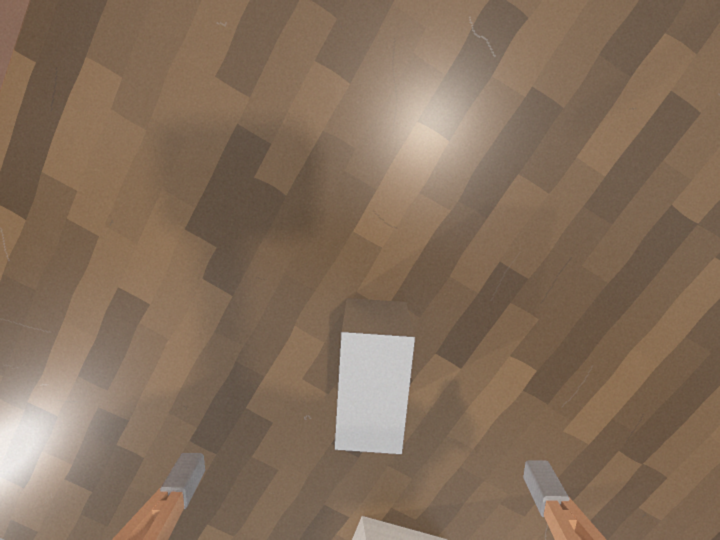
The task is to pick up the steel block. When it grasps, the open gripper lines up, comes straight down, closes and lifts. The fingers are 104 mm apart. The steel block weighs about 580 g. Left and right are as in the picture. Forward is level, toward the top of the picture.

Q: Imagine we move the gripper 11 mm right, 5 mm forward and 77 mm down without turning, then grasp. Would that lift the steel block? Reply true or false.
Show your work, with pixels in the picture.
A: Open fingertips: [283, 344] and [492, 347]
Their height above the table: 12 mm
Way in: clear.
The fingers overlap it by 30 mm from their tips.
Width at the pads: 30 mm
Once gripped, the pads press on it about 5° from head-on.
Weight: about 580 g
Center of mass: [372, 371], 9 mm horizontally from the middle of where it's gripped
The pads can hold that.
Answer: true

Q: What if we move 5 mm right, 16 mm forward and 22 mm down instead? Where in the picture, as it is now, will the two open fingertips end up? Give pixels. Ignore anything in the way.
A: [235, 384] and [520, 389]

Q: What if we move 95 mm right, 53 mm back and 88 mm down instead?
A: [442, 431] and [631, 435]
